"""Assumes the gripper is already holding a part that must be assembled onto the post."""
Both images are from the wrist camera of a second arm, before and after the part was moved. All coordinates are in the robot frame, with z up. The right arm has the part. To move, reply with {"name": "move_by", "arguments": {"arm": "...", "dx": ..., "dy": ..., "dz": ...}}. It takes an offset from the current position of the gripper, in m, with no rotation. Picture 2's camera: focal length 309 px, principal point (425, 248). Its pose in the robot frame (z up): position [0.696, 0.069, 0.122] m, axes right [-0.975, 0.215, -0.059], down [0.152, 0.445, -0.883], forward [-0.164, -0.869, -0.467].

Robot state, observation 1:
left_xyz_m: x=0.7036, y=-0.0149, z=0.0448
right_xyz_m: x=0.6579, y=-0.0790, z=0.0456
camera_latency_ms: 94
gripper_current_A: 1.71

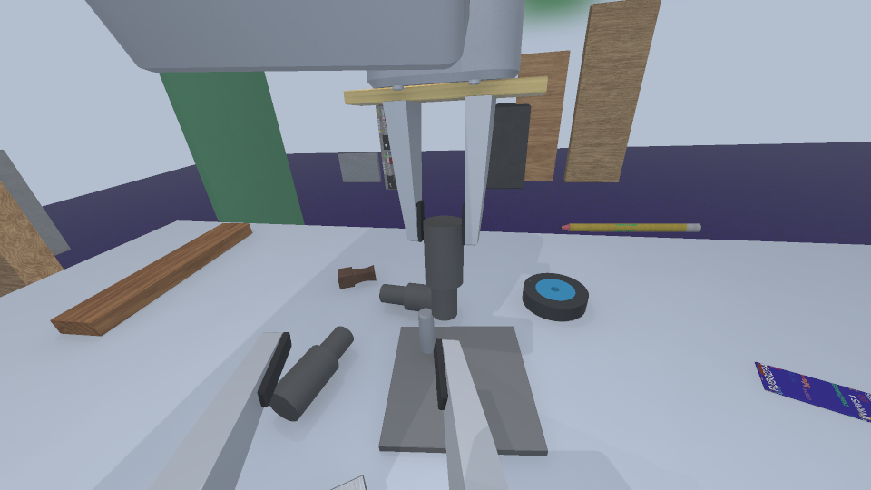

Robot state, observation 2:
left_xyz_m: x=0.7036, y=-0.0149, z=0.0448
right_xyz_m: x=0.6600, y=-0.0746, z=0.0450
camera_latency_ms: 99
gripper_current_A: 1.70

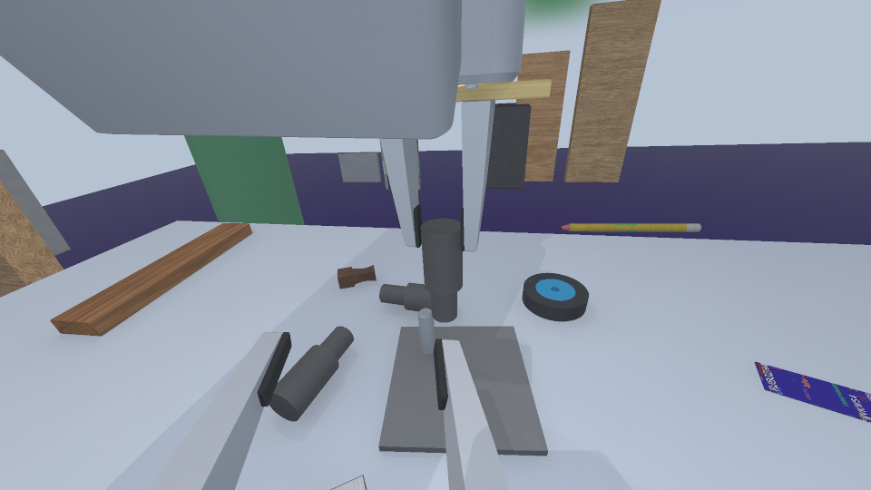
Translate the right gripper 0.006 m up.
{"name": "move_by", "arguments": {"arm": "right", "dx": 0.0000, "dy": 0.0000, "dz": 0.0060}}

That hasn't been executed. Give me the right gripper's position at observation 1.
x=0.6579, y=-0.0790, z=0.0456

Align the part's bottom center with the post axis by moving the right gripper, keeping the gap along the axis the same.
{"name": "move_by", "arguments": {"arm": "right", "dx": 0.0107, "dy": -0.0063, "dz": 0.0000}}
